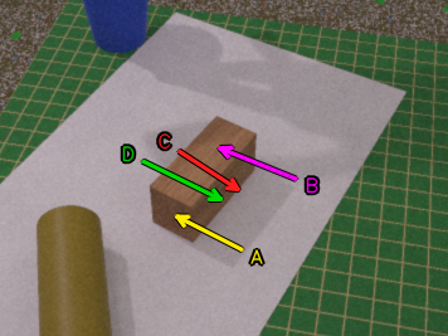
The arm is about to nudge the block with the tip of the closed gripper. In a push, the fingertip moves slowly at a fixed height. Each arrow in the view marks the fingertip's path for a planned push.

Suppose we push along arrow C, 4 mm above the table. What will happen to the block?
It slides, and turns clockwise by about 60° (seen from above).
